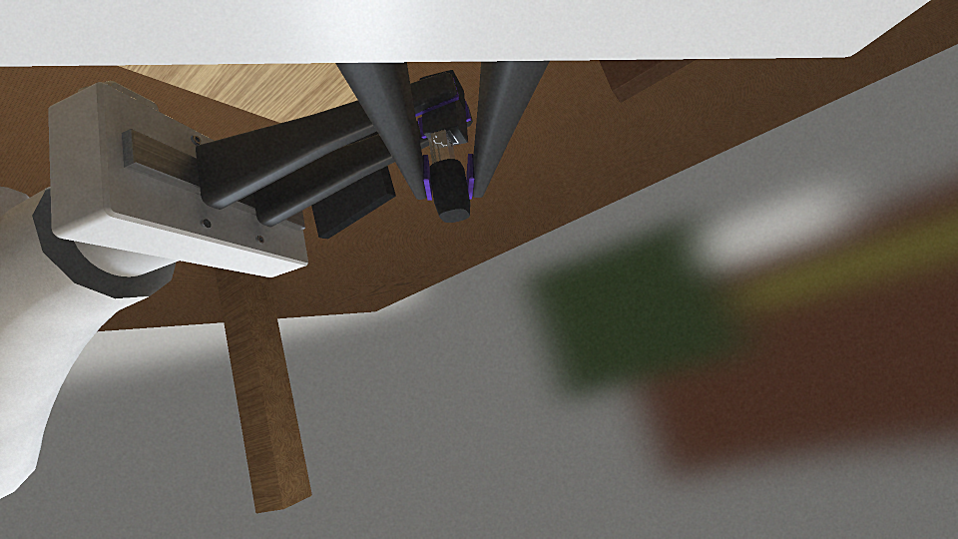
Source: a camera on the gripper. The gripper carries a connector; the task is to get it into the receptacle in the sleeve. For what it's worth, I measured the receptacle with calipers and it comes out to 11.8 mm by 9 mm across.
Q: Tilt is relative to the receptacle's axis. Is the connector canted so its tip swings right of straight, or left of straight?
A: Left

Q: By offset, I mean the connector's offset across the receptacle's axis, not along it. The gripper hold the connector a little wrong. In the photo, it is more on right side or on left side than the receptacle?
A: Left side

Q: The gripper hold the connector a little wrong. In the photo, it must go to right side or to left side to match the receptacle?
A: Right side

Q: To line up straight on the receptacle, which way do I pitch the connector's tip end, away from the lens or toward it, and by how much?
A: Toward the lens, 4°

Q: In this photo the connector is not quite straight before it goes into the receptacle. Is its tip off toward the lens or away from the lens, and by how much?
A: Away from the lens, 4°

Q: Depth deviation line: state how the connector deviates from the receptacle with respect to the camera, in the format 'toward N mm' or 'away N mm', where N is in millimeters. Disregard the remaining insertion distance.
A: toward 3.8 mm
